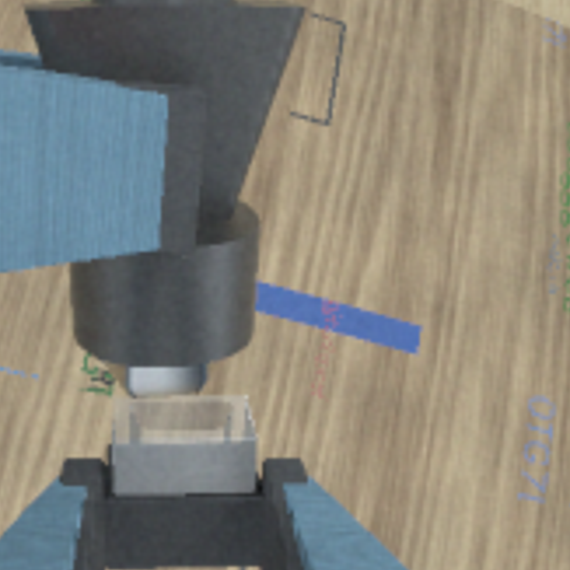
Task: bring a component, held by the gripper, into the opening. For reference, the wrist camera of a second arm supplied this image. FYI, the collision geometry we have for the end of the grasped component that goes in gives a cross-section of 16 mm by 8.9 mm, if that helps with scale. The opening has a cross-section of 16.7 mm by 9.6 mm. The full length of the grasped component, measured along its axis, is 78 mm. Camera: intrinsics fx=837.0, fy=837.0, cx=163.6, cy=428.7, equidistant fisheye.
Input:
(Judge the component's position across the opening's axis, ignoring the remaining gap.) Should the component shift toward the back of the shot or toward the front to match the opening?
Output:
Toward the back

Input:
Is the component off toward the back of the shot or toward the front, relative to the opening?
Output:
Toward the front

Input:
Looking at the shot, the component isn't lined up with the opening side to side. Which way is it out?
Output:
Left

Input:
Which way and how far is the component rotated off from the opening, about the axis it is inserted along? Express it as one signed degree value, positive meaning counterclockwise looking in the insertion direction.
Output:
+8°

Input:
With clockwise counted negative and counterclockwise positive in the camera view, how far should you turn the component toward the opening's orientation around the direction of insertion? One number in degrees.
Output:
-8°

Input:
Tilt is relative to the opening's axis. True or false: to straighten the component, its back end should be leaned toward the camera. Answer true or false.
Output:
false

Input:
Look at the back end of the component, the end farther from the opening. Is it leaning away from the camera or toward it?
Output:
Toward it
